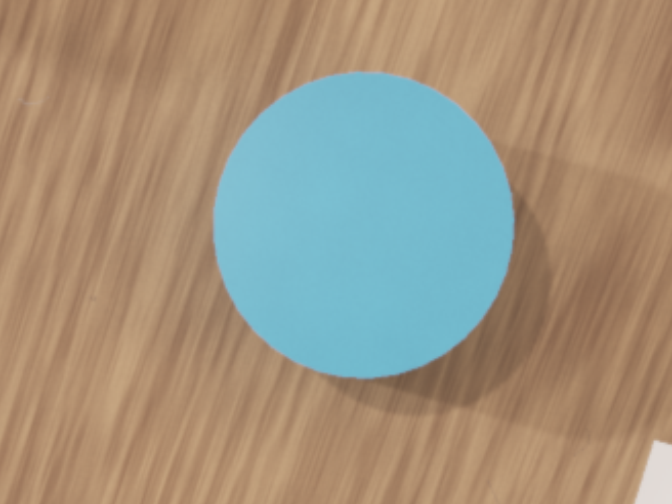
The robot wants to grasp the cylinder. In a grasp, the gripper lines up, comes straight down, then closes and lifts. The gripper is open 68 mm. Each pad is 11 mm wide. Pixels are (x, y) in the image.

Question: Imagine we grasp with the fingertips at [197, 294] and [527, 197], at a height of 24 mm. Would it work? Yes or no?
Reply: Yes
